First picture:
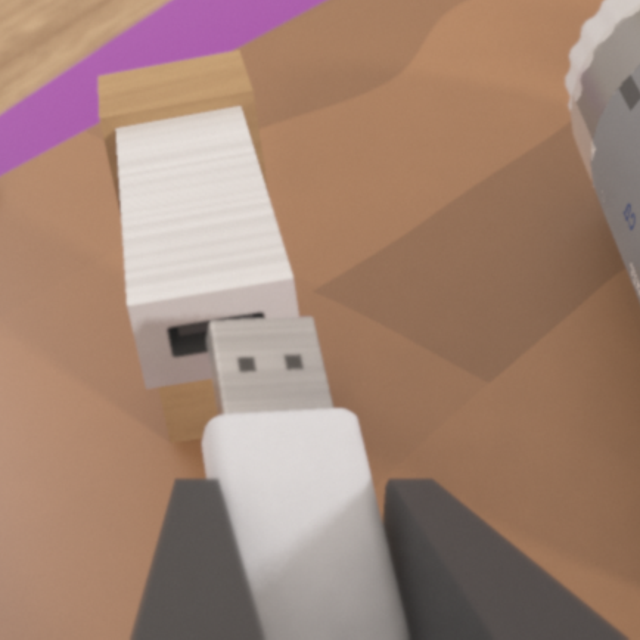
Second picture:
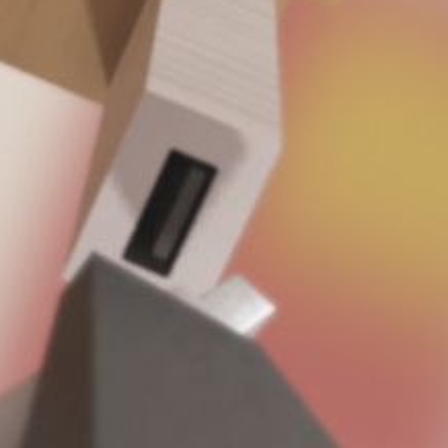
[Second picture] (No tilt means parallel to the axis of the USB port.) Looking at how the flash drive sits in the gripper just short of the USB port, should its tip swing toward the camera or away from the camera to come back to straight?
Its tip should swing 10° toward the camera.
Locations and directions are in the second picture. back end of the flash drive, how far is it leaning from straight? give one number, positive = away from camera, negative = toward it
-10°
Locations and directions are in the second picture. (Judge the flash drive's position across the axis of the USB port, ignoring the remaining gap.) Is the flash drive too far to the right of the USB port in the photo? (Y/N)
Y
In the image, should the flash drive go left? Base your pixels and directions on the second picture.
Yes
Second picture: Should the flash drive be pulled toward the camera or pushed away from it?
pulled
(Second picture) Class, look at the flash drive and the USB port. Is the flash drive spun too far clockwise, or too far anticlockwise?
clockwise
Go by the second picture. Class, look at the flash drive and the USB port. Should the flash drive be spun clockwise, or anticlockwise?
anticlockwise
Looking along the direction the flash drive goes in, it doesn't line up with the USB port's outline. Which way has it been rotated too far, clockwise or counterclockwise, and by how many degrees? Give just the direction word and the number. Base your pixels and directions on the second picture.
clockwise 11
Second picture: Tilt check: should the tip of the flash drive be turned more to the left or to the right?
left
